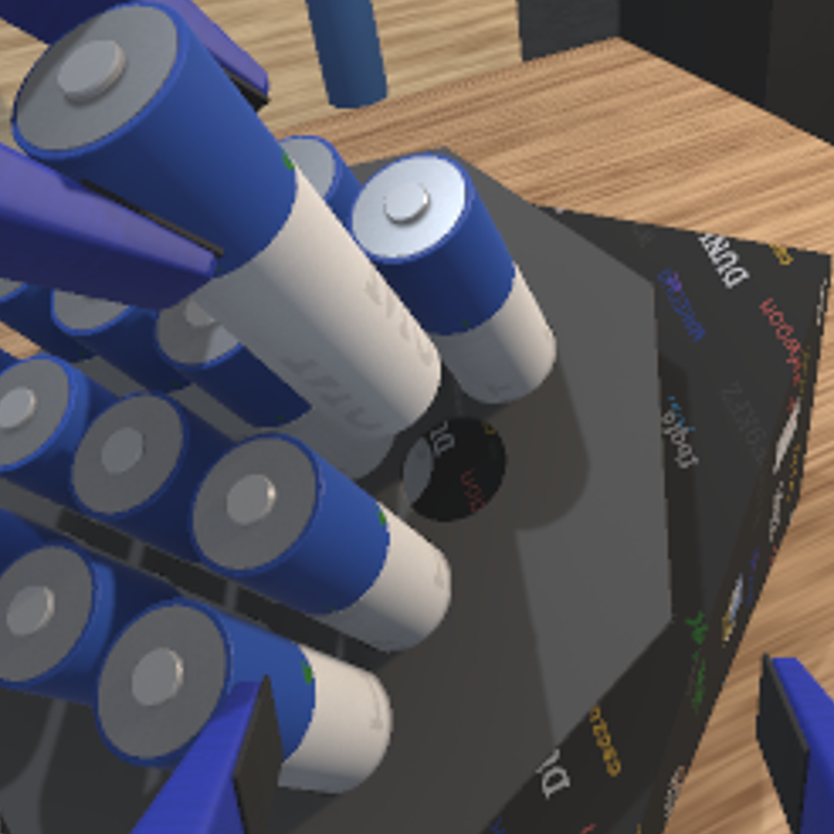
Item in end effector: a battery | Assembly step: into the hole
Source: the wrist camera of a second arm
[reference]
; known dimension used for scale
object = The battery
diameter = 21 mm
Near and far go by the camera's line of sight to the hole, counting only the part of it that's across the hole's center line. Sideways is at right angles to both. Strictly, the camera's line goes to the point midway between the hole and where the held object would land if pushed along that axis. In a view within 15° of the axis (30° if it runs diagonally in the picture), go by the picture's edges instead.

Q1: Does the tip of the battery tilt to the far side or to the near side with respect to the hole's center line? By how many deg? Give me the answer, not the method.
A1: 0 degrees

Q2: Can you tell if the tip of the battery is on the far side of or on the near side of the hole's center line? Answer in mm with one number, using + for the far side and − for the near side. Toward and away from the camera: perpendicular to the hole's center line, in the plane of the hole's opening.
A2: 3.3

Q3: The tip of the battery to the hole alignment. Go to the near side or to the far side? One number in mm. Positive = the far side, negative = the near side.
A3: -3.3

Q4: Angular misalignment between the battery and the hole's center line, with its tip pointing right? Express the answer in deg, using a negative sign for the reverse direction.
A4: 0

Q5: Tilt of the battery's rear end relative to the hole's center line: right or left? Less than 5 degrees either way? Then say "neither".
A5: neither

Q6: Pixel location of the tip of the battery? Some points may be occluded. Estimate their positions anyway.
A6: (382,382)

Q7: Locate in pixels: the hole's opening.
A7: (451,466)

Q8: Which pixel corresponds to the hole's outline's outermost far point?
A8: (419,432)

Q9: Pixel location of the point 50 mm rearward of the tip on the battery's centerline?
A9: (209,196)

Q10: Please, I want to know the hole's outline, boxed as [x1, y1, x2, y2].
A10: [399, 415, 506, 521]

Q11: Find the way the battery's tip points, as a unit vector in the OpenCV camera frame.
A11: [0.31, 0.44, 0.84]

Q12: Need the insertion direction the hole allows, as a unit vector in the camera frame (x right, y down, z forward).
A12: [0.31, 0.44, 0.84]

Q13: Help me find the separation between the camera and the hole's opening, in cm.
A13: 17.6 cm

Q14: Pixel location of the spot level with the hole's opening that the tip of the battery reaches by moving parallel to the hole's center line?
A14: (447,451)
